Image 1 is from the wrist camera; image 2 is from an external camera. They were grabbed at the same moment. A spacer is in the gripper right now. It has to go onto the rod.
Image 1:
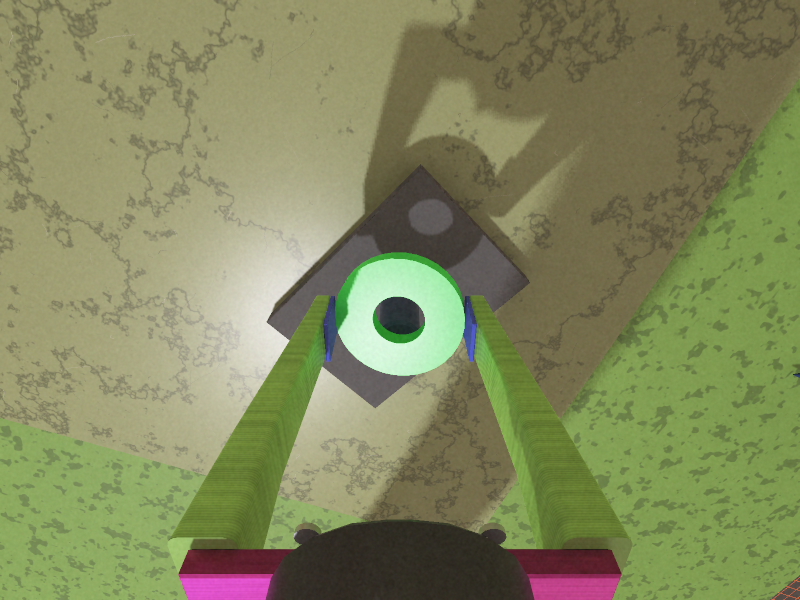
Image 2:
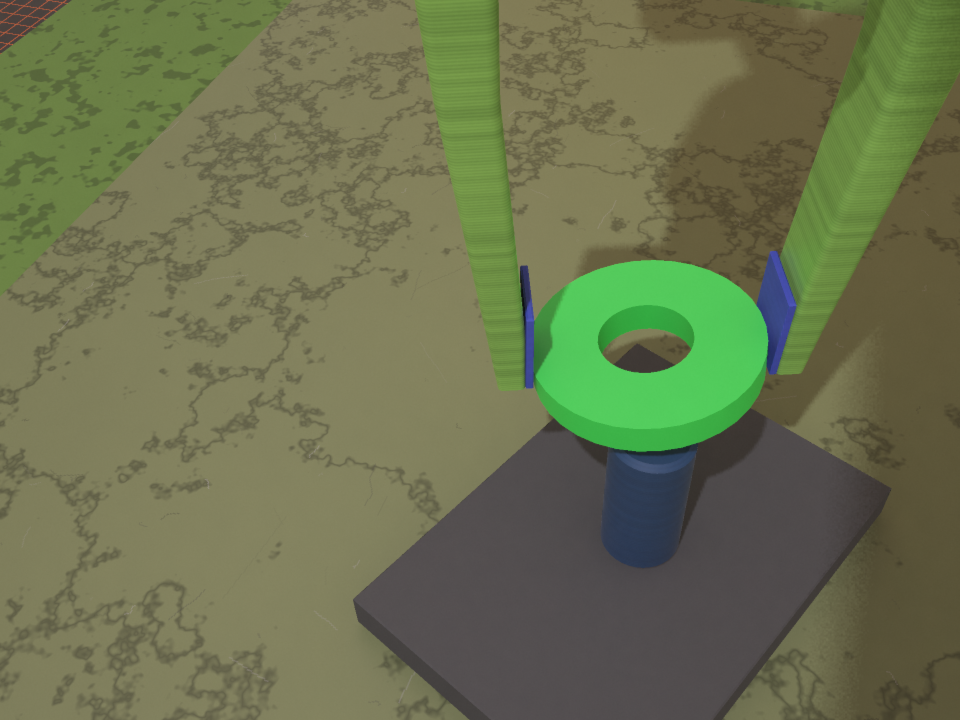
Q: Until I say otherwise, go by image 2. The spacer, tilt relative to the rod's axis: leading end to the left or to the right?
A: Right
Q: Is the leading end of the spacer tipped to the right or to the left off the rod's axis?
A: Right
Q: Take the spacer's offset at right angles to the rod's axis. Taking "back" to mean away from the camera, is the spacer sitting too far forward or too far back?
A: too far back
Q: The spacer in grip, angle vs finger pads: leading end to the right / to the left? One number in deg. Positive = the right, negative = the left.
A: 7
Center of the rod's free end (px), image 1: [399, 340]
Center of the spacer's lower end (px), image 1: [401, 312]
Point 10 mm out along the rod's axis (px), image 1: [399, 352]
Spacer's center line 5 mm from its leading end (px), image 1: [399, 317]
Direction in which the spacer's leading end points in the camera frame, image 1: [0.12, -0.42, 0.90]
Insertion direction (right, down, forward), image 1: [0.00, -0.43, 0.90]
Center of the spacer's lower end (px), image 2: [646, 361]
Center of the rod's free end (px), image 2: [654, 434]
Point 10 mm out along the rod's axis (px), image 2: [658, 405]
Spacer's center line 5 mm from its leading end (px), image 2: [646, 346]
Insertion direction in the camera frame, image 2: [0.03, 0.69, 0.72]
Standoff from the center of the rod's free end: 5.6 mm
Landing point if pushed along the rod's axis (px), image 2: [644, 377]
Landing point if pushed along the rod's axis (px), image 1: [401, 306]
